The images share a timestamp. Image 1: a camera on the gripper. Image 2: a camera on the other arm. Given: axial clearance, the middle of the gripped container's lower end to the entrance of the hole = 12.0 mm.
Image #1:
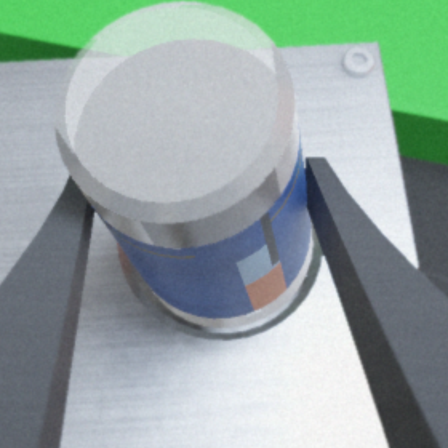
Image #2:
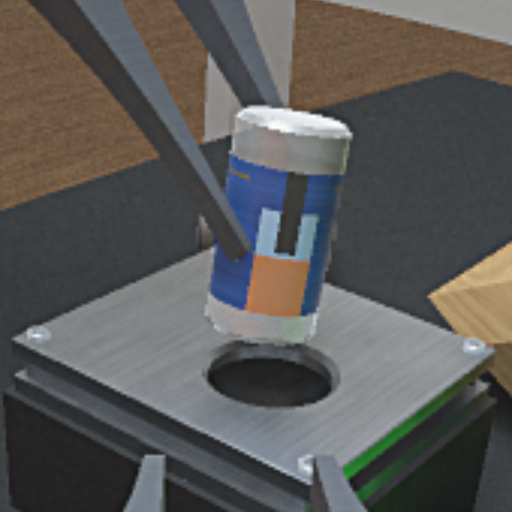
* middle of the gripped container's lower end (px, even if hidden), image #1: (226, 245)
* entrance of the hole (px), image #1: (220, 238)
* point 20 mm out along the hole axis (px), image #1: (226, 200)
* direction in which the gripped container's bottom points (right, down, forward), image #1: [0.18, 0.39, 0.91]
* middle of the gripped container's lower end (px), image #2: (258, 327)
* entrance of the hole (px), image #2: (271, 371)
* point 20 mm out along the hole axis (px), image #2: (276, 309)
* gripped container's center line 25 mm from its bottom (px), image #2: (273, 244)
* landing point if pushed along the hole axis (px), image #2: (256, 364)
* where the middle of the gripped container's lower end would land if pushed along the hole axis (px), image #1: (222, 265)

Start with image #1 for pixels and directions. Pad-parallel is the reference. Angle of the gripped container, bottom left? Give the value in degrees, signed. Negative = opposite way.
-10

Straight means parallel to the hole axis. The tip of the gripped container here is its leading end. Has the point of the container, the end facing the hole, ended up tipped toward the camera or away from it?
Away from it

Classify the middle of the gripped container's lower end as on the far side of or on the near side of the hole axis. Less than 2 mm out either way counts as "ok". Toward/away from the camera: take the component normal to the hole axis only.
near side

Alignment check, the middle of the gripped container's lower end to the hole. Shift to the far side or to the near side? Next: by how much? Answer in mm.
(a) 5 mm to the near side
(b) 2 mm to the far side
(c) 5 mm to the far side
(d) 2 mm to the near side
c

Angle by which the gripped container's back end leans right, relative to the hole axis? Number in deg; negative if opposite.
-10

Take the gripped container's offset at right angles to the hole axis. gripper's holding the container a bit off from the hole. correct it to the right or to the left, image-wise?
to the left

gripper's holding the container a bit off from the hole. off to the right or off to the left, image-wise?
to the right
